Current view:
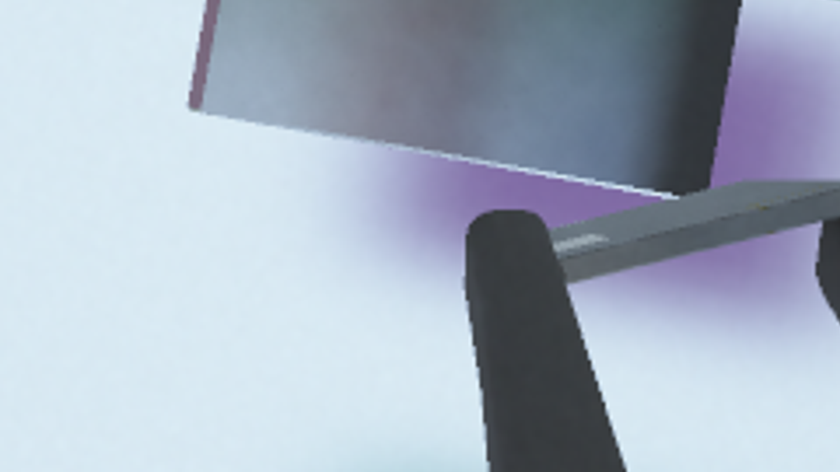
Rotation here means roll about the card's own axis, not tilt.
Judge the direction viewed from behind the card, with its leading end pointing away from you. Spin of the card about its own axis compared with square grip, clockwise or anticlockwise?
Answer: Anticlockwise
